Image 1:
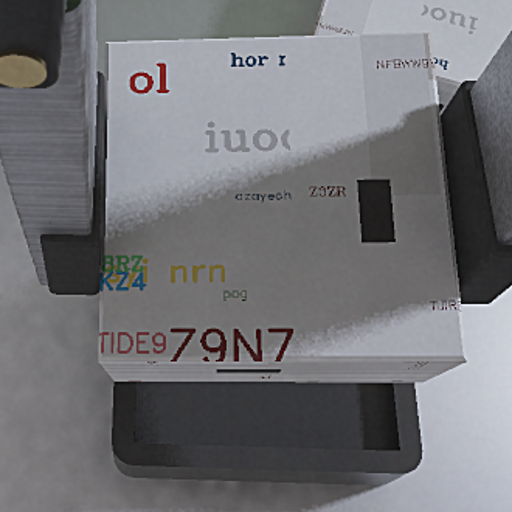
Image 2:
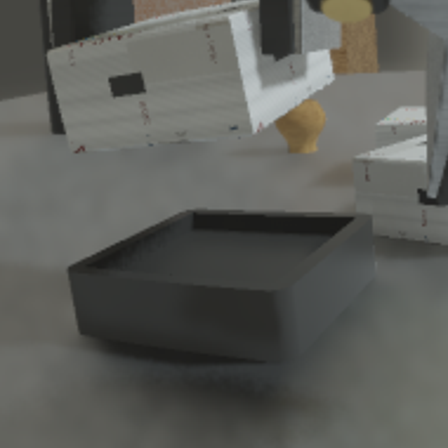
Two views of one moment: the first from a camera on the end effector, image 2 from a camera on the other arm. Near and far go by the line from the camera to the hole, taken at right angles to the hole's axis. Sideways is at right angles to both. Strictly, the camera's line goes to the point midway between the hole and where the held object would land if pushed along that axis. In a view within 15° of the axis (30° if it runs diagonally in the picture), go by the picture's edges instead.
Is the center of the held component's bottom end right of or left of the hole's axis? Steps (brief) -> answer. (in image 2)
Leading end at (208, 115), hole at (226, 242)
Gap along the axis ≈ 29.5 mm
Pushed straight in, it lands at (221, 235)
Its miss has a component of 4.0 px left
Scale that way ≈ 4.15 px/mm
Offset = 4.0 / 4.15 = 1.0 mm
Answer: left
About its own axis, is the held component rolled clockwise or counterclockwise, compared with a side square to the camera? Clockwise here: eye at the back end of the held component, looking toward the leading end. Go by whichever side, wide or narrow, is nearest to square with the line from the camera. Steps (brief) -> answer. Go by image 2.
Across its leading end, its midline runs from (130, 124) to (297, 105)
Square to the camera, that would run from (114, 137) to (302, 94)
So it's rolled about 31° clockwise
Answer: clockwise
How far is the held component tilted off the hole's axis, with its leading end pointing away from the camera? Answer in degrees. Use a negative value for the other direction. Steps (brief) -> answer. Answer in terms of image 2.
If it were straight, the held component would be seen about 84° from end-on
It's seen about 79° from end-on
Its back end leans 84 - 79 = 5° toward the camera, so its leading end points away from the camera
Answer: 5
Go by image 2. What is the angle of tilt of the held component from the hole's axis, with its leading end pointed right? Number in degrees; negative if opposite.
7
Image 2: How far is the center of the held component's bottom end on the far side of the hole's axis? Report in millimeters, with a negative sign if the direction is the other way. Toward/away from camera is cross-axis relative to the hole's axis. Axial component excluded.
6.0
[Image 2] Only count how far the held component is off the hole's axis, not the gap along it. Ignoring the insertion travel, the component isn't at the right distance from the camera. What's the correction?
Bring it closer to the camera.
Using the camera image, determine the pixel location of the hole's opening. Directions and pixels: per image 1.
(261, 319)
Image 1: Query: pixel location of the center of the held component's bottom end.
(260, 236)
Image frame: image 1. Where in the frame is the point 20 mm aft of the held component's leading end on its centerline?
(270, 197)
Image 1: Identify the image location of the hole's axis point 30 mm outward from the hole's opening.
(286, 261)
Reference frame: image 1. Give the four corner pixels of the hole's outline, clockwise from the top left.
(139, 204), (375, 210), (400, 451), (133, 442)
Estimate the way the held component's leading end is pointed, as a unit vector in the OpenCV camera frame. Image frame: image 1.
[0.08, 0.31, 0.95]
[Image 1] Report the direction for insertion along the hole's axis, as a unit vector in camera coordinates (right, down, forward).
[0.01, 0.43, 0.90]
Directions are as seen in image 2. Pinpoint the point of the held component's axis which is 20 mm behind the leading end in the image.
(190, 33)
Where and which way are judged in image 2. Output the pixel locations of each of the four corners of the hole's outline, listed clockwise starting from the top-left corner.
(83, 266), (192, 212), (356, 217), (274, 283)
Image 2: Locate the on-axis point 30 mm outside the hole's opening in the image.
(212, 115)
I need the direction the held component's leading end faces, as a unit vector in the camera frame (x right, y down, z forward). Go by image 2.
[0.17, 0.95, 0.25]
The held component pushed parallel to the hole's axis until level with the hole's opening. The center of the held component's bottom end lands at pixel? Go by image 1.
(240, 296)
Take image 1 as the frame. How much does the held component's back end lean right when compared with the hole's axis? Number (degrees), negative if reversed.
-1
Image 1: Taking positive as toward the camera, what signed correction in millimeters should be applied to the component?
+2.9 mm
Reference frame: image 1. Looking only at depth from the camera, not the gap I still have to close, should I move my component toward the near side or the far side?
Toward the near side.
